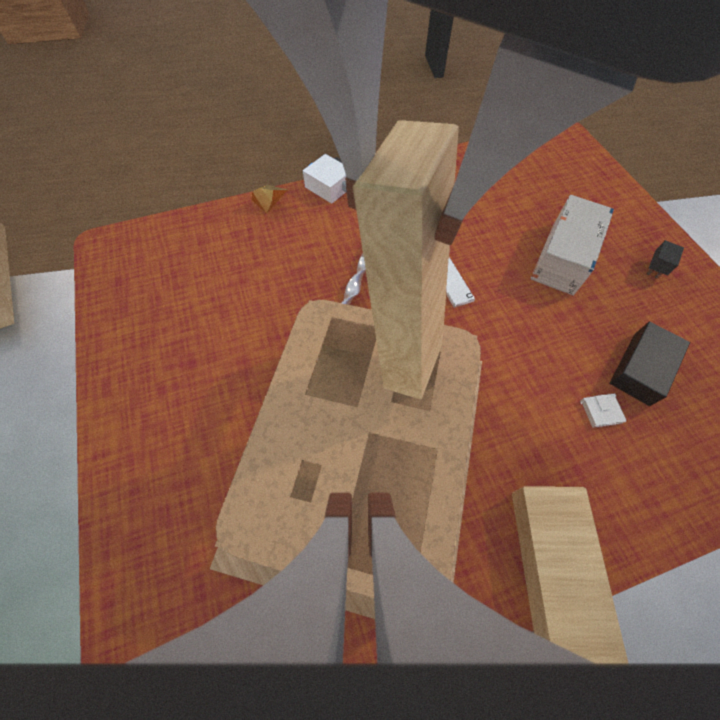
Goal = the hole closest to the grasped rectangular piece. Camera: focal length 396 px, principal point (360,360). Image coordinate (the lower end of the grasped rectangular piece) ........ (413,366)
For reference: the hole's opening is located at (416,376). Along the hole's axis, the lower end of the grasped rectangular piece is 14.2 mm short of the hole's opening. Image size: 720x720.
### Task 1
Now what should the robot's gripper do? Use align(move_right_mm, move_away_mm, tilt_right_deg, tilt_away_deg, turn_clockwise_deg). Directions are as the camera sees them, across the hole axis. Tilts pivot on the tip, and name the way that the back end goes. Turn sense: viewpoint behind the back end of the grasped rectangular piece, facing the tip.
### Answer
align(3.2, 1.3, 9, -4, -8)
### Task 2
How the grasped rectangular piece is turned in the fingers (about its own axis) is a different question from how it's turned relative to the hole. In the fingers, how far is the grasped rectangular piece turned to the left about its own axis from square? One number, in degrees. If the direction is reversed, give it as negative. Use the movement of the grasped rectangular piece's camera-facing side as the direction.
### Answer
1
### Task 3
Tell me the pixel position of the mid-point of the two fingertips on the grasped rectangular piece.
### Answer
(404,212)
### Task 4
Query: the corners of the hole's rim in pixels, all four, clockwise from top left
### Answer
(404,343), (440,351), (429,411), (390,402)
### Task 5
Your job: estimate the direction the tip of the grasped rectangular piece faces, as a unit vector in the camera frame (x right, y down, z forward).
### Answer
[0.13, 0.56, 0.82]
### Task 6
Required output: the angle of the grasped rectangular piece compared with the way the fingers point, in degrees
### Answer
26
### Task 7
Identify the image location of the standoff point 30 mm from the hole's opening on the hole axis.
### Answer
(423,353)
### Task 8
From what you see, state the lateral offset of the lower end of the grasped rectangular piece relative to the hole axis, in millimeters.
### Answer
3
